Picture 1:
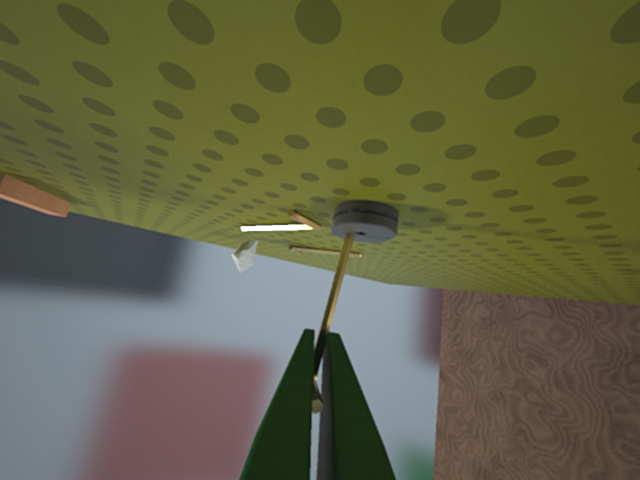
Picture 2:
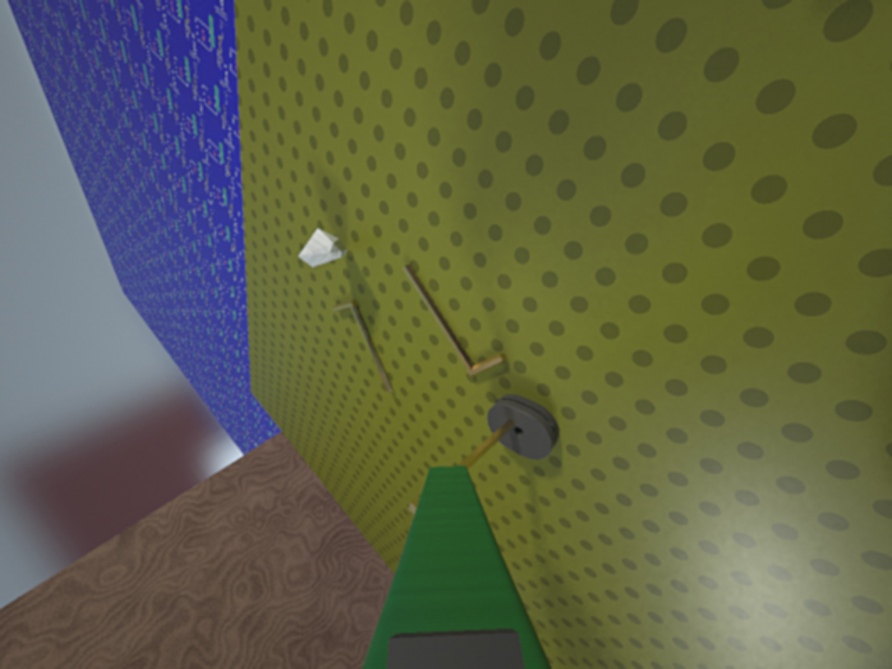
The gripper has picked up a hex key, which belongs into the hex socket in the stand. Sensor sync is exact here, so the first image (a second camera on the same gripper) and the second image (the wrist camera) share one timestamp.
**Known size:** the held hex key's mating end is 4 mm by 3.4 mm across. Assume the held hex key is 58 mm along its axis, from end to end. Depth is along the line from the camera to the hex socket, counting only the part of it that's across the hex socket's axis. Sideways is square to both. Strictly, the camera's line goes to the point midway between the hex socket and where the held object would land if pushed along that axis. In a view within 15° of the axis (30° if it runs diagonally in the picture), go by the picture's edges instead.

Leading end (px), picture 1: (350, 234)
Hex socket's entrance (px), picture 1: (360, 233)
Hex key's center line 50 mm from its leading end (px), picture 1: (315, 363)
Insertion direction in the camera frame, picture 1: [0.15, -0.97, 0.20]
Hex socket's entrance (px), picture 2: (518, 431)
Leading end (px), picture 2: (511, 422)
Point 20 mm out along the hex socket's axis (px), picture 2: (492, 462)
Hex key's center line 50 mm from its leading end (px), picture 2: (430, 497)
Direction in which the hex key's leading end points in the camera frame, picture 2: [0.64, -0.29, 0.71]
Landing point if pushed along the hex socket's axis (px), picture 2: (511, 422)
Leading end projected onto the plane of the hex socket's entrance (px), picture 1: (350, 233)

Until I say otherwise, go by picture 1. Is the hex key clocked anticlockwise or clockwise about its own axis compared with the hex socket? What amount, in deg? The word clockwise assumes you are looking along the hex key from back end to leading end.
Hard to tell from this view: somewhere between 14 degrees clockwise and 23 degrees anticlockwise. I'd look again from closer, or from another side.

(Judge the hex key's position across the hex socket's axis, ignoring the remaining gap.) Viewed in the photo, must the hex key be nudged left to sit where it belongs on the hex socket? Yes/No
No

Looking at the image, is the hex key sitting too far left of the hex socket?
Yes

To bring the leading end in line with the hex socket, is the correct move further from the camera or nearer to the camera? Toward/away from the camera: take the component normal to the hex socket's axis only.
Nearer

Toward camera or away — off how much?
2 mm away from the camera.

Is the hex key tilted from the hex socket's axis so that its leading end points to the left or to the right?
Right

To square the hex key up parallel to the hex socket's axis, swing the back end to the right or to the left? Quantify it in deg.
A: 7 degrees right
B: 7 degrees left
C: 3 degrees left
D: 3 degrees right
A

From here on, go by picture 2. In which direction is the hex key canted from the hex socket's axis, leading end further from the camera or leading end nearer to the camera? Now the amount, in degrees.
Further, 6 degrees

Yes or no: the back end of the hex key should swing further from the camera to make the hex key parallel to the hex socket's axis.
Yes

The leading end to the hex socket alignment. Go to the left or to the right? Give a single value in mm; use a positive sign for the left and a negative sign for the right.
-4

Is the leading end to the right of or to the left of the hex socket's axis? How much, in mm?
Left, 4 mm
